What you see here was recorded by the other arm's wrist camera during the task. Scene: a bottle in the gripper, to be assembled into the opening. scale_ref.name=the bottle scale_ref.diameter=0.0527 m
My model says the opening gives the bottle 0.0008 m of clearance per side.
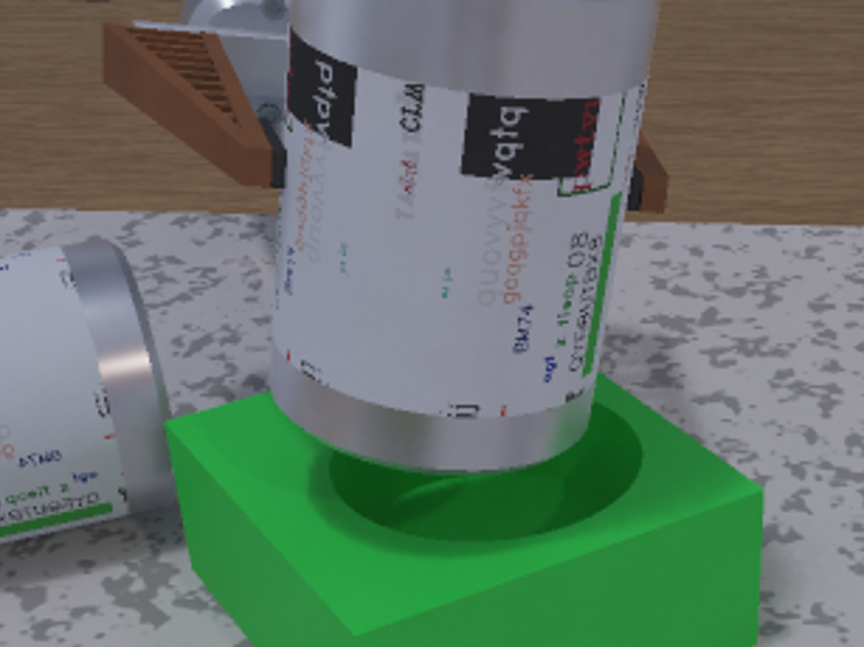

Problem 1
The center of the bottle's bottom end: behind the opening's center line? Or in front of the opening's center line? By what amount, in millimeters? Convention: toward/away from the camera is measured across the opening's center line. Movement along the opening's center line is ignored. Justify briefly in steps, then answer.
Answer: Lower end at [430, 405], opening at [486, 456]
Gap along the axis ≈ 14.0 mm
Pushed straight in, it lands at [436, 478]
Its miss has a component of 17.9 px toward the viewer
Scale that way ≈ 2.94 px/mm
Offset = 17.9 / 2.94 = 6.1 mm
Answer: in front, 6.1 mm
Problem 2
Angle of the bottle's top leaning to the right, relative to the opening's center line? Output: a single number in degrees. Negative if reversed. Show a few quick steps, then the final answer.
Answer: Lower end at [430, 405]
50 mm back along its center line: [464, 100]
If it were straight, that would be at [404, 102]
The difference has a component of 60.7 px to the right
At about 6.76 px/mm, that's 60.7 / 6.76 = 9.0 mm
Its top leans asin(9.0 / 50) = 10° that way, so its lower end points to the left
Answer: 10
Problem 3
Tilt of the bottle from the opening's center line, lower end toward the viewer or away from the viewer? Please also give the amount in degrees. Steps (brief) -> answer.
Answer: If it were straight, the bottle would be seen about 62° from end-on
It's seen about 65° from end-on
Its top leans 65 - 62 = 3° away from the viewer, so its lower end points toward the viewer
Answer: toward, 3°
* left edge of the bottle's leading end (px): [281, 390]
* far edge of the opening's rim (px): [479, 384]
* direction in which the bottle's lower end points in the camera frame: [-0.15, 0.82, 0.55]
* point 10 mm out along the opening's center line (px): [482, 405]
